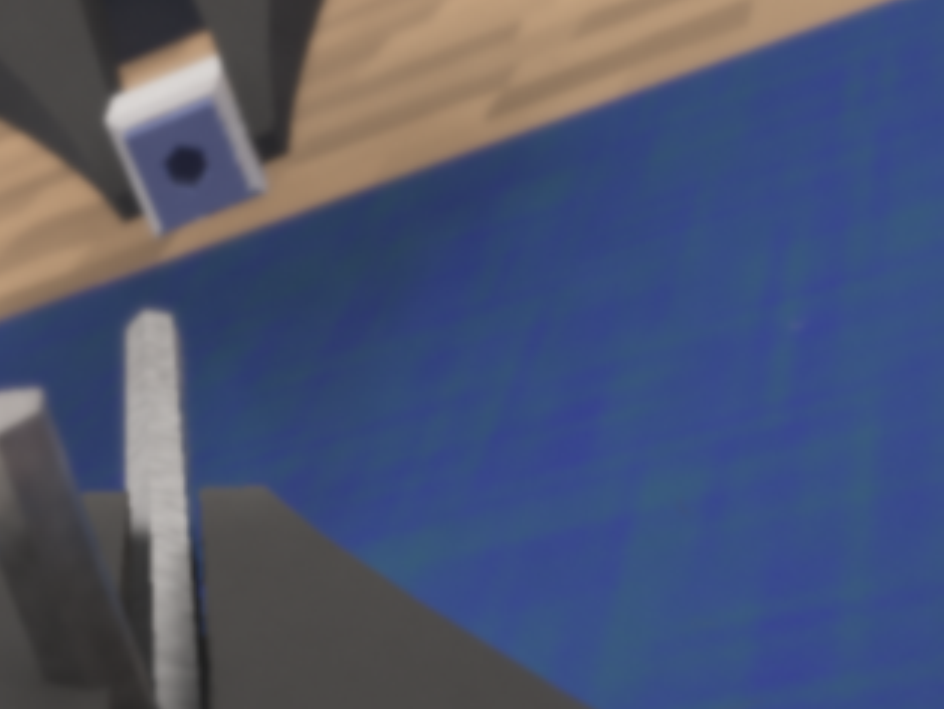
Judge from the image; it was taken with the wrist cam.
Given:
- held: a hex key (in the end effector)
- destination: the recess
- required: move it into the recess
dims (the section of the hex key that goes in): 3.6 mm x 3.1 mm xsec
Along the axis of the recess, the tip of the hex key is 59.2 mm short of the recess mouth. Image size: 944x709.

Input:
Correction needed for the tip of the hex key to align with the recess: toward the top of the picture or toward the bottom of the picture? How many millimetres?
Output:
Up, 0.3 mm

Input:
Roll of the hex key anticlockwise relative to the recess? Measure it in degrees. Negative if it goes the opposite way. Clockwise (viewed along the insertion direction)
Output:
-5

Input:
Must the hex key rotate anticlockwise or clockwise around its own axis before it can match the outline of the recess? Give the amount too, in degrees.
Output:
Anticlockwise, 5 degrees

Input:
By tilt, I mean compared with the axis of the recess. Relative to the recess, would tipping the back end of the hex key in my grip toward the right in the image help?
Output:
No

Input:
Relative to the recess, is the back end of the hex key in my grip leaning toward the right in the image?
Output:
Yes

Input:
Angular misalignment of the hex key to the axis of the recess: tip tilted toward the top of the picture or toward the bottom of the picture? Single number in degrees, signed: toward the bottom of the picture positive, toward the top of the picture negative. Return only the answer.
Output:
-6
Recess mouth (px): (186, 168)
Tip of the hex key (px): (153, 333)
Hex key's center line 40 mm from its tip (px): (167, 665)
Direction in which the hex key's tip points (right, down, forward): [-0.04, -0.24, 0.97]
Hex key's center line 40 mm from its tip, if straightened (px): (129, 577)
